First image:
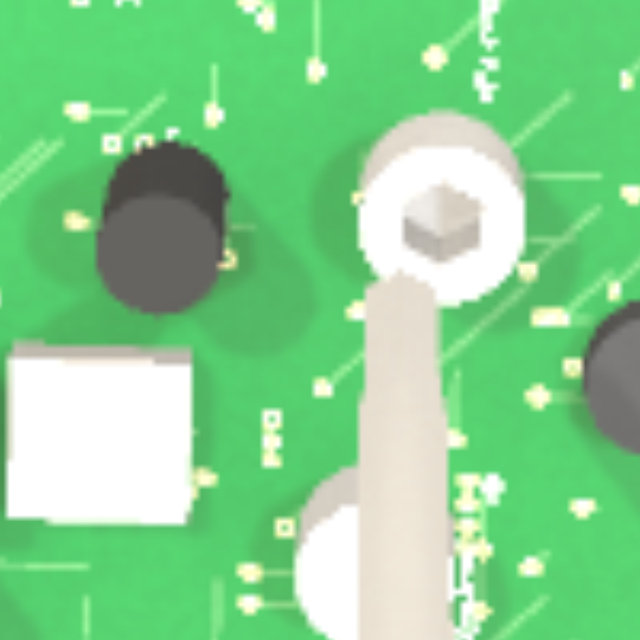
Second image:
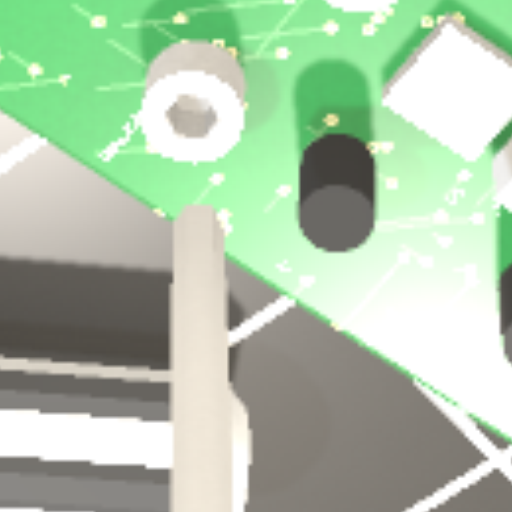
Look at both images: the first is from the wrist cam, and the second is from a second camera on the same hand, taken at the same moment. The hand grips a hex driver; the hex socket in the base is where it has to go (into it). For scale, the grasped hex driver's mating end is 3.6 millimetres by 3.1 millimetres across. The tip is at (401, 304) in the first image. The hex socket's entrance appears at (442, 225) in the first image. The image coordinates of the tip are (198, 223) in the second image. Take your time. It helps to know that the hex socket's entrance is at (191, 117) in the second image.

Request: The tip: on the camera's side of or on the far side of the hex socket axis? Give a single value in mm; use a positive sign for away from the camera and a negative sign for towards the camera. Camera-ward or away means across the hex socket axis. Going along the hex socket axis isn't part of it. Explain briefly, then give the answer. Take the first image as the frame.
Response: The first image: tip at (401, 304), hex socket at (442, 225)
The second image: tip at (198, 223), hex socket at (191, 117)
Let g be the gap along the axis, d the offset away from the first image's camera, and s the offset to the right in the first image
s ≈ -1.9 mm
In the first image it looks 3.4 mm out along the axis: 0.32 g + 0.95 d + 0.01 s = 3.4
In the second image it looks 7.4 mm out along the axis: 0.48 g - 0.78 d - 0.4 s = 7.4
Solving: g = 12.7 mm, d = -0.7 mm
Answer: -0.7
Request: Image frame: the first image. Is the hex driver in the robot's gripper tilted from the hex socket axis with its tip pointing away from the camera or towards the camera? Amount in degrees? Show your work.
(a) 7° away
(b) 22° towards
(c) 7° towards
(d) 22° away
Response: Tip at (401, 304)
20 mm back along its center line: (403, 532)
If it were straight, that would be at (399, 476)
The difference has a component of 57.8 px away from the camera
At about 23.89 px/mm, that's 57.8 / 23.89 = 2.4 mm
Its tail end leans asin(2.4 / 20) = 7° that way, so its tip points towards the camera
Answer: c
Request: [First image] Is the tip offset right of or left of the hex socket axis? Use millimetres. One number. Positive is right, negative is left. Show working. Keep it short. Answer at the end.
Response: Tip at (401, 304), hex socket at (442, 225)
Gap along the axis ≈ 12.8 mm
Pushed straight in, it lands at (401, 211)
Its miss has a component of 40.6 px left
Scale that way ≈ 21.61 px/mm
Offset = 40.6 / 21.61 = 1.9 mm
Answer: -1.9
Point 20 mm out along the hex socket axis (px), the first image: (445, 377)
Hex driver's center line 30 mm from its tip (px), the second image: (201, 429)
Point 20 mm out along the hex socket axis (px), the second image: (175, 256)
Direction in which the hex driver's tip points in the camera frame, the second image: [-0.01, -0.31, 0.95]
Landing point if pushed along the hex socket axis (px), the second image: (207, 137)
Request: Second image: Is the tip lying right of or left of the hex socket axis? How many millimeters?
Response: Right, 1.3 mm
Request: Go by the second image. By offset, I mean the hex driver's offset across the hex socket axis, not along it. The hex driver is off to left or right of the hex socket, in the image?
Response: Right
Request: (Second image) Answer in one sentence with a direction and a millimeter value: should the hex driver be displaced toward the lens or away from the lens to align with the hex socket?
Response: It should be displaced 1.5 mm toward the lens.
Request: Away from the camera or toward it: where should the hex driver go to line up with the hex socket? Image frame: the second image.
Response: Toward it
